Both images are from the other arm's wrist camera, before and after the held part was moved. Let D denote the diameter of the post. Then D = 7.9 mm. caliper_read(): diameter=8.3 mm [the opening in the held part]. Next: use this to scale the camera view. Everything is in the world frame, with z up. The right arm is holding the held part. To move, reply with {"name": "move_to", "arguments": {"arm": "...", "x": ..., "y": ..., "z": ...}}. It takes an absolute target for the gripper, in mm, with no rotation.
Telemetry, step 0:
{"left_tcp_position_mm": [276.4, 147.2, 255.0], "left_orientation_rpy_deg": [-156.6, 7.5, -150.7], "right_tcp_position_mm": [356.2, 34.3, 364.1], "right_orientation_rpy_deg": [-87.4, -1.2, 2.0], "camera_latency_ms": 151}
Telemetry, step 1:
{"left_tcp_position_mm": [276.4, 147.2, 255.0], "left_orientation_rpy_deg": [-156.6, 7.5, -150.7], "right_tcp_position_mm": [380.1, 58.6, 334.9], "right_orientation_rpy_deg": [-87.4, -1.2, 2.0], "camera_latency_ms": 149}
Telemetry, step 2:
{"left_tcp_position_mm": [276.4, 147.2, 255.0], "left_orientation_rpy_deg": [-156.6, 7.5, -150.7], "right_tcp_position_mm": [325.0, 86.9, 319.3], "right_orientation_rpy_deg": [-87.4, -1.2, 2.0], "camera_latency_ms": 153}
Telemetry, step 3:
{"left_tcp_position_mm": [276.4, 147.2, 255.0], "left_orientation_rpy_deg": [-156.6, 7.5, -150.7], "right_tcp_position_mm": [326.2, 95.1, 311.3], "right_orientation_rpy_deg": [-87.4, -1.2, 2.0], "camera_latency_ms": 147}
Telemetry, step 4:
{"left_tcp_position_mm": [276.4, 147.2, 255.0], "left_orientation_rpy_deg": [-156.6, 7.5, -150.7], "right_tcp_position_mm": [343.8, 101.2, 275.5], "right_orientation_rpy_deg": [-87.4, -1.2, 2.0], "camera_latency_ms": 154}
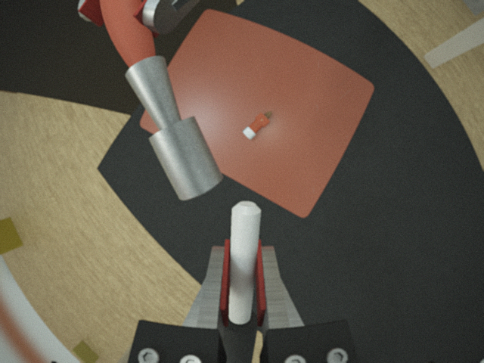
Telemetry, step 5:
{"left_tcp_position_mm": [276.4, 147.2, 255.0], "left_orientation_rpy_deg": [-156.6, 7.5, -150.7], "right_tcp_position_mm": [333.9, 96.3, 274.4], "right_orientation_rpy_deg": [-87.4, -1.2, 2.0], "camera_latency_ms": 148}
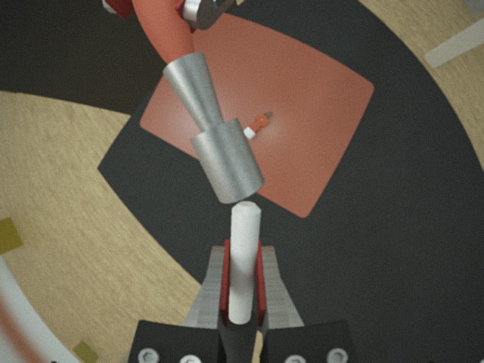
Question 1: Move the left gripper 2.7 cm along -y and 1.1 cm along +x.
{"name": "move_to", "arguments": {"arm": "left", "x": 287.4, "y": 120.2, "z": 255.0}}
